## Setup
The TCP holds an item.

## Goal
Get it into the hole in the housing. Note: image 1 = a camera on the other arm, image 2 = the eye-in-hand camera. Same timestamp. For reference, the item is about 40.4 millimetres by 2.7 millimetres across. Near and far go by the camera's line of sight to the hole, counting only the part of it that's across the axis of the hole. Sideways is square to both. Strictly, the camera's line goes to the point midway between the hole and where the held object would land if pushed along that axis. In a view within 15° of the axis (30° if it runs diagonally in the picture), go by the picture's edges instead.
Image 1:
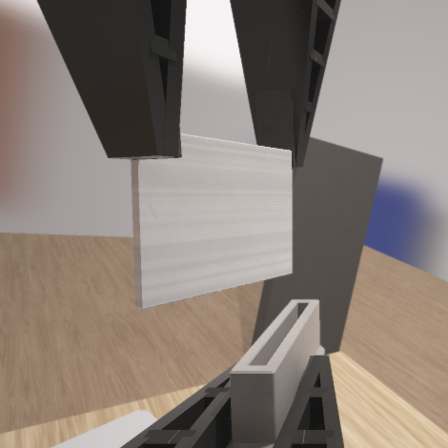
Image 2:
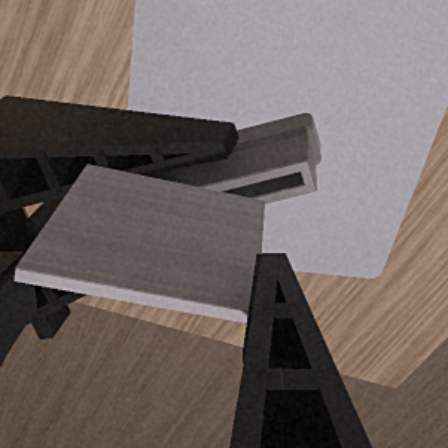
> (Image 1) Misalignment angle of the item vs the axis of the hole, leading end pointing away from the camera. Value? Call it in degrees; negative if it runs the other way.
-1.2
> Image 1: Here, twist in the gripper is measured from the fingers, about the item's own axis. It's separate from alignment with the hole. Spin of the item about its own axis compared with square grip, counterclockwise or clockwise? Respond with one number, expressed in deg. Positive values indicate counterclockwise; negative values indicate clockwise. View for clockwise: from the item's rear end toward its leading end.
-14.1
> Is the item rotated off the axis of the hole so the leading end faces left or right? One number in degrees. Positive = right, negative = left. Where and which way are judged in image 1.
-1.2
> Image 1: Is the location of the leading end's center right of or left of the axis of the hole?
Left
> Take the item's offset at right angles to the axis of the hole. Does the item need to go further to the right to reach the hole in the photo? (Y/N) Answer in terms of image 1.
Y
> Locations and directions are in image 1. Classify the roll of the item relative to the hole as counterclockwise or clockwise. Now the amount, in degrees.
Clockwise, 30.0°
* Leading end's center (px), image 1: (228, 287)
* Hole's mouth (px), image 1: (284, 326)
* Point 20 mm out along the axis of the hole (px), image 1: (282, 252)
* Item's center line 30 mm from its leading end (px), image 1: (226, 165)
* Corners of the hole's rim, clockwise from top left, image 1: (297, 302), (309, 302), (265, 364), (247, 364)
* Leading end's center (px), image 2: (176, 187)
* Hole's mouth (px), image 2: (223, 198)
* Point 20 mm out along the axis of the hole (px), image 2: (210, 247)
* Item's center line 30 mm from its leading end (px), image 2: (145, 275)
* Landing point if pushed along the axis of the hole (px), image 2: (187, 162)
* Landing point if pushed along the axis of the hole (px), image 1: (230, 335)
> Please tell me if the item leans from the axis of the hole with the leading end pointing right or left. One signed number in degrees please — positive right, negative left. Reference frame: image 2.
-1.7
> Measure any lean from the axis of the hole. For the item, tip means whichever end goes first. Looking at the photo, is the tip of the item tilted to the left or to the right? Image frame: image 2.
To the left.
